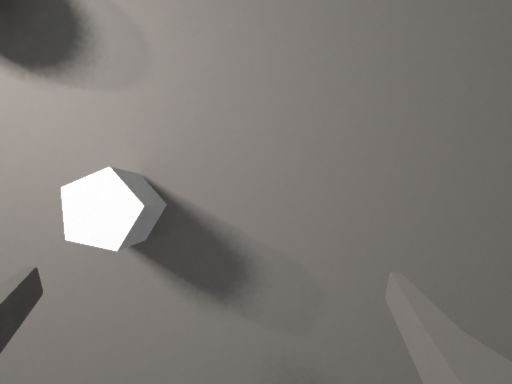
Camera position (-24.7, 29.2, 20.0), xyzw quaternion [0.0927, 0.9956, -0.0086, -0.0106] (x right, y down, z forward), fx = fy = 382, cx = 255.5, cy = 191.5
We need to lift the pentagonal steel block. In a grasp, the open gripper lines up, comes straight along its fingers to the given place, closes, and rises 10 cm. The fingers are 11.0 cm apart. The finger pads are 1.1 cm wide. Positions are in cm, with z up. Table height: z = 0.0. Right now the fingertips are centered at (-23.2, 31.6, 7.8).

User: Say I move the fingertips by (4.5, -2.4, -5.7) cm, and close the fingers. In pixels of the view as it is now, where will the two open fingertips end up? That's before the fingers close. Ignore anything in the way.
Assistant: (2, 221) and (240, 225)

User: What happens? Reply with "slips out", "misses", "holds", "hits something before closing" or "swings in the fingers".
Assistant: holds
